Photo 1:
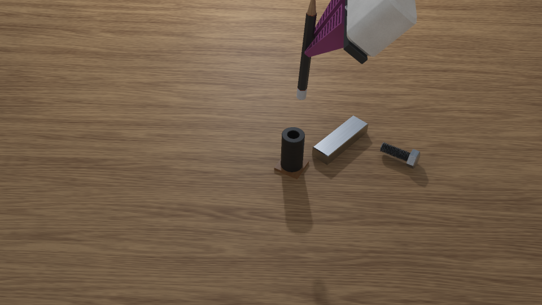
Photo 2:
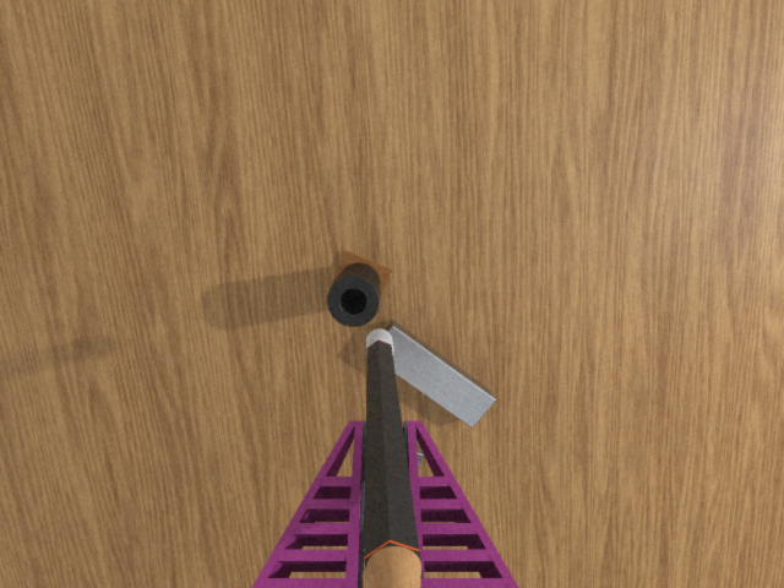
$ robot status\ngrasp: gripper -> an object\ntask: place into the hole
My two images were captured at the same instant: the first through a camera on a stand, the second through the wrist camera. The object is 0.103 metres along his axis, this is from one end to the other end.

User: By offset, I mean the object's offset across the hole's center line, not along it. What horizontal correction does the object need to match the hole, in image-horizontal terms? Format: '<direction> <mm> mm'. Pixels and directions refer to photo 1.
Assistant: left 4.8 mm
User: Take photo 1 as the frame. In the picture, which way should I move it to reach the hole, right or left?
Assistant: left
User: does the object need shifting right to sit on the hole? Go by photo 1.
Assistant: no
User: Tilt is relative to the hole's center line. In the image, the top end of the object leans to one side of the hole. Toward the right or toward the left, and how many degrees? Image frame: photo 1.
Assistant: Toward the right, 3°
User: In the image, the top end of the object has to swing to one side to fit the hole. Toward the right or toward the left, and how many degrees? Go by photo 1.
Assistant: Toward the left, 3°
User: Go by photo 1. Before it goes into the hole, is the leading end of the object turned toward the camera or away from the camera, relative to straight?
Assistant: toward
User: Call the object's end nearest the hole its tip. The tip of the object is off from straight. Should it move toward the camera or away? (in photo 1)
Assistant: away
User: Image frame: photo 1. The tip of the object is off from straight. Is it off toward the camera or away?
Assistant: toward
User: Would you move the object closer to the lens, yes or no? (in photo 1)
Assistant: Yes
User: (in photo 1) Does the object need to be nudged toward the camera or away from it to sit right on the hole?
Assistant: Toward it
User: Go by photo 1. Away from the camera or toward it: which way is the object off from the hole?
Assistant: away
